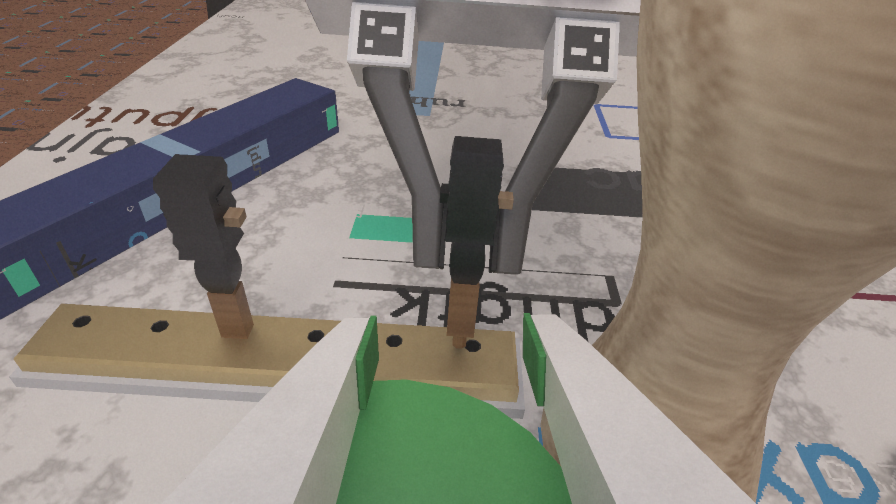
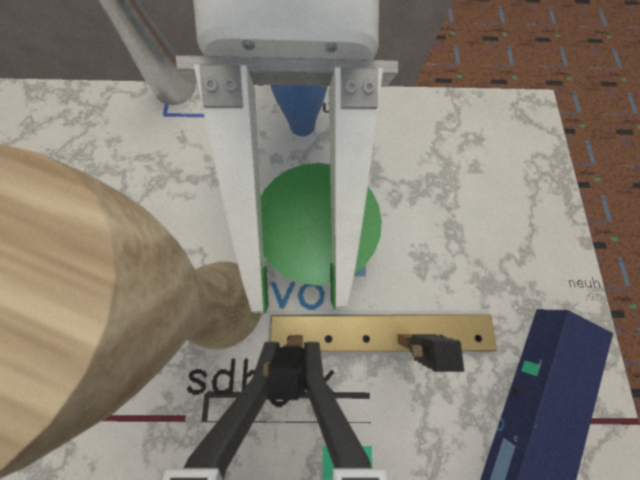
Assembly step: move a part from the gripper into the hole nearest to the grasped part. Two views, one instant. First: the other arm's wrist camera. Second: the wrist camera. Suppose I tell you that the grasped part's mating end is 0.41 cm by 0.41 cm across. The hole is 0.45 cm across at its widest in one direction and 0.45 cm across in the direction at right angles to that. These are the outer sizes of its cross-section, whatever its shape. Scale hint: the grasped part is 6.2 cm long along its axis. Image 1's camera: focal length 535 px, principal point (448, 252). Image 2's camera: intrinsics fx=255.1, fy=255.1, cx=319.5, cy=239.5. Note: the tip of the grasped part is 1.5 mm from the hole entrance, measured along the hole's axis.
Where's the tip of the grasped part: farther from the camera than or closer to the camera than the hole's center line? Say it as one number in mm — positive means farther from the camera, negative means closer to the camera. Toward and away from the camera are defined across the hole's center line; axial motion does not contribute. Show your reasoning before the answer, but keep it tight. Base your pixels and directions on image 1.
Tip at (459, 344), hole at (472, 345)
Gap along the axis ≈ 1.5 mm
Pushed straight in, it lands at (458, 347)
Its miss has a component of 3.2 px closer to the camera
Scale that way ≈ 2.51 px/mm
Offset = 3.2 / 2.51 = 1.3 mm
Answer: -1.3
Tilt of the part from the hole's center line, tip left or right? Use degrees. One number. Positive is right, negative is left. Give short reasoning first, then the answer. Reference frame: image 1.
Tip at (459, 344)
50 mm back along its center line: (473, 192)
If it were straight, that would be at (470, 206)
The difference has a component of 1.1 px right
At about 4.02 px/mm, that's 1.1 / 4.02 = 0.3 mm
Its back end leans asin(0.3 / 50) = 0° that way
Answer: 0
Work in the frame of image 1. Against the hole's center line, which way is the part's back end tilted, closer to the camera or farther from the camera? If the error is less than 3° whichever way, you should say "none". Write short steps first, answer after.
Tip at (459, 344)
50 mm back along its center line: (473, 192)
If it were straight, that would be at (470, 206)
The difference has a component of 16.9 px farther from the camera
At about 2.21 px/mm, that's 16.9 / 2.21 = 7.6 mm
Its back end leans asin(7.6 / 50) = 9° that way, so its tip points closer to the camera
Answer: farther
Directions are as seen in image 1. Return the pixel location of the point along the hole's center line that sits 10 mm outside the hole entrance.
(475, 323)
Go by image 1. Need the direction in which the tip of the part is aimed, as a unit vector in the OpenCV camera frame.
[-0.06, 0.86, 0.50]
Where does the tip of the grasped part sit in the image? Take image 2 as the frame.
(297, 337)
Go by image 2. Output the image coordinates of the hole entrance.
(290, 339)
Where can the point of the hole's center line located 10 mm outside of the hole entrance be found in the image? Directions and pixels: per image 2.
(289, 341)
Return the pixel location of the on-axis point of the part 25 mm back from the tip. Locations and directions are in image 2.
(293, 351)
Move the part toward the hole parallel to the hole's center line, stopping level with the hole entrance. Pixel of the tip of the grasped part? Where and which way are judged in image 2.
(297, 337)
